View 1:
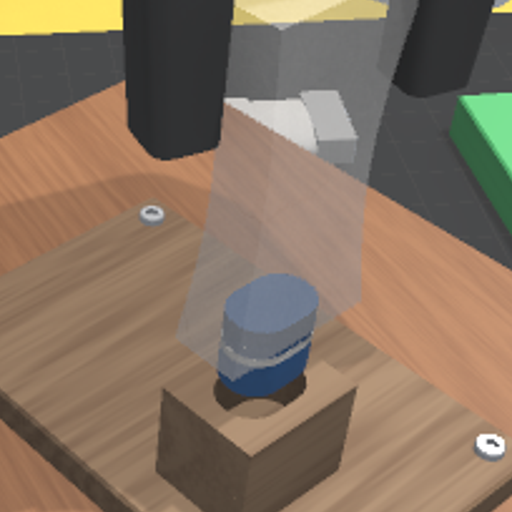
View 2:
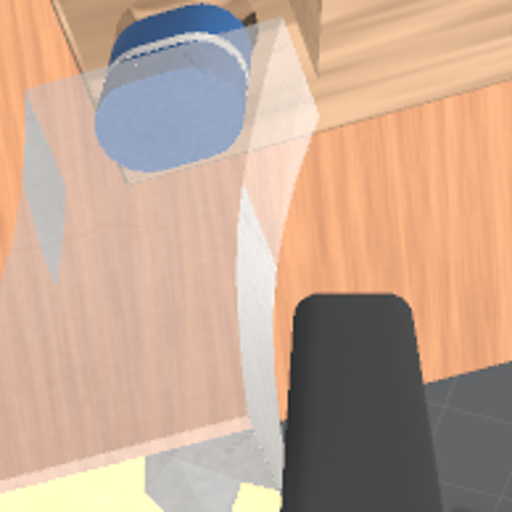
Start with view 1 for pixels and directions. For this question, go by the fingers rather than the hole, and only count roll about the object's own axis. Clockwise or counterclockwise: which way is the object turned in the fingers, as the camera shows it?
counterclockwise
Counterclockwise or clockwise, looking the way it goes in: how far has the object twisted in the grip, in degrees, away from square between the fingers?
counterclockwise, 17 degrees
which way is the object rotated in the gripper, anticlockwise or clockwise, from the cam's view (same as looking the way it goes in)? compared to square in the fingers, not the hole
anticlockwise
